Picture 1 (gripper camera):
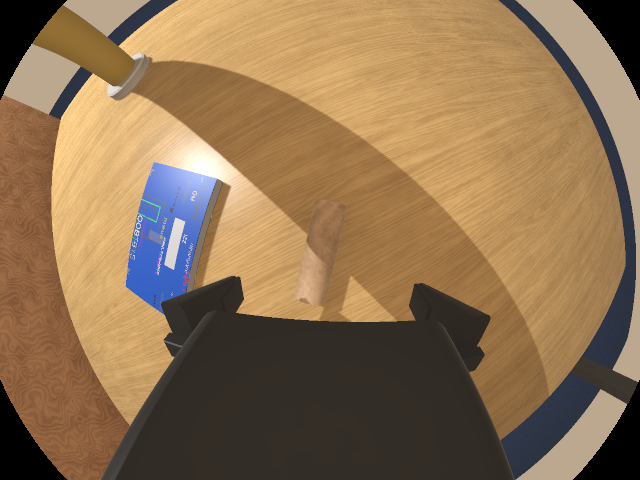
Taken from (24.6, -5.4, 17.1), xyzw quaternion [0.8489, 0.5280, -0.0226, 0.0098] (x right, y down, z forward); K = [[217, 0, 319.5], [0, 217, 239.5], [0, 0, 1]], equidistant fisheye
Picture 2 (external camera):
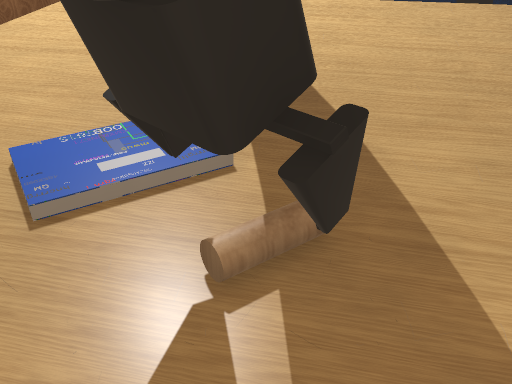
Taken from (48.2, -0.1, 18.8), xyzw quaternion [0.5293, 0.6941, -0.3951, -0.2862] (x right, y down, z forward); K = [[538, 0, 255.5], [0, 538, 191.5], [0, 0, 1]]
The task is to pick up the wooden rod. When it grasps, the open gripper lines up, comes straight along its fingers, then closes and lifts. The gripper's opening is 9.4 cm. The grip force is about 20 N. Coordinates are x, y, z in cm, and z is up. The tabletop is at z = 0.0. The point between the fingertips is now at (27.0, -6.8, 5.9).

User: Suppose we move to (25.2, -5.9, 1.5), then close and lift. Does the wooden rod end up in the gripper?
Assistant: Yes

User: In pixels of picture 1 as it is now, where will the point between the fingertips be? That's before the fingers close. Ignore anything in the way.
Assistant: (327, 253)

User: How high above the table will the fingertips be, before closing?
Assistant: 1.5 cm
